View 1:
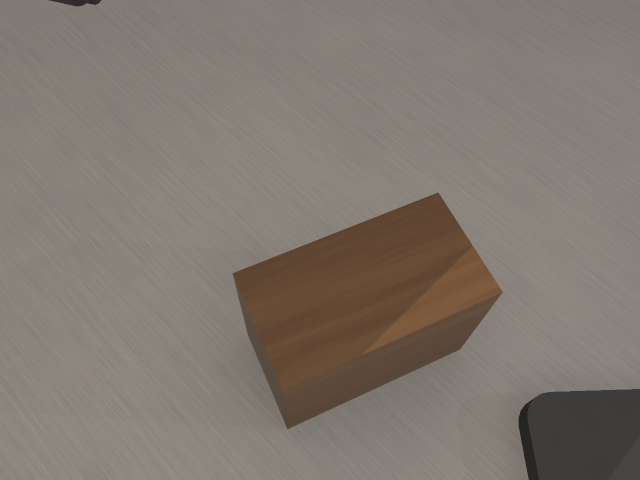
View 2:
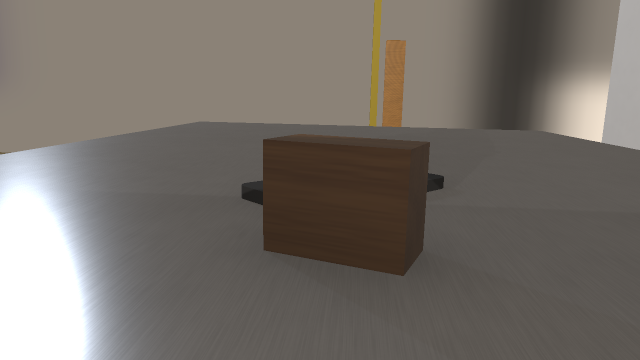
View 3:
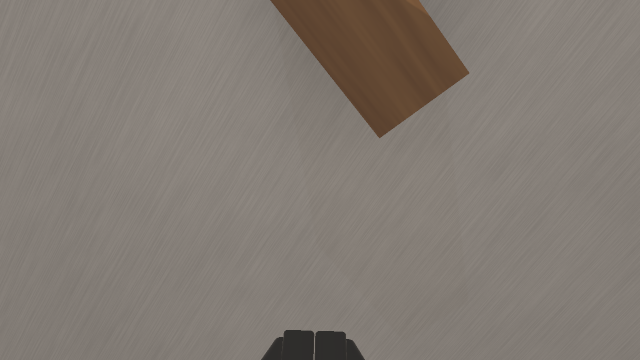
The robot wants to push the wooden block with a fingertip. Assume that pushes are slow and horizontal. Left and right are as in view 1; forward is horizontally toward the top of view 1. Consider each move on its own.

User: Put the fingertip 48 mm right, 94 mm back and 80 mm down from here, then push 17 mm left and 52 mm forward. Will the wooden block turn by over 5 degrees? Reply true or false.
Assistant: true

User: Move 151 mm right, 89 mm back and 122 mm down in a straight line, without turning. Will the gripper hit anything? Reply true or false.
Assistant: true

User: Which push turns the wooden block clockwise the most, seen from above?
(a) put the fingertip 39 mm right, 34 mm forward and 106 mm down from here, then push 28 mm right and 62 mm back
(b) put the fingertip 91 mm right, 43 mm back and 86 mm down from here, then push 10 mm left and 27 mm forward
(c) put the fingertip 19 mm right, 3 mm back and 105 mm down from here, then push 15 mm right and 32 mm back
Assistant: (a)
